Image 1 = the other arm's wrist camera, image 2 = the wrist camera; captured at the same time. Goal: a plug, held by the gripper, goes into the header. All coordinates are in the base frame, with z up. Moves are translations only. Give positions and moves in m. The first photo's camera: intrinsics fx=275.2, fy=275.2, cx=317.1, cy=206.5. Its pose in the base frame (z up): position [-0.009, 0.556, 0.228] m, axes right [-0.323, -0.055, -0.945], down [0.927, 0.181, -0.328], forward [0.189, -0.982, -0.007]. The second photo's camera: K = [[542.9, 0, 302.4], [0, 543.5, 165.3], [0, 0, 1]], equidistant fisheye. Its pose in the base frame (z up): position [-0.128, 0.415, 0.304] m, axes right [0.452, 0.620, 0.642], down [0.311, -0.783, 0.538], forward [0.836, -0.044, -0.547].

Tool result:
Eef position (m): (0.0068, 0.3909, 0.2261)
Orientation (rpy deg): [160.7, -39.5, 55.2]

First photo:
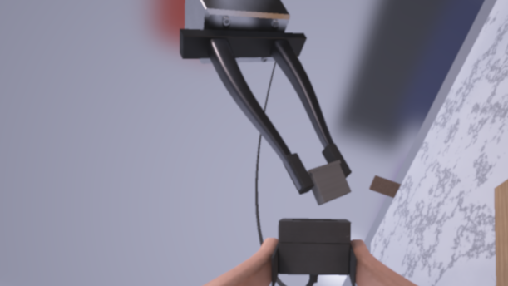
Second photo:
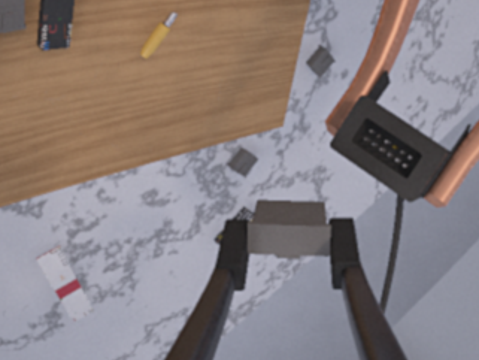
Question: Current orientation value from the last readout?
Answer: [160.7, -39.5, 55.2]
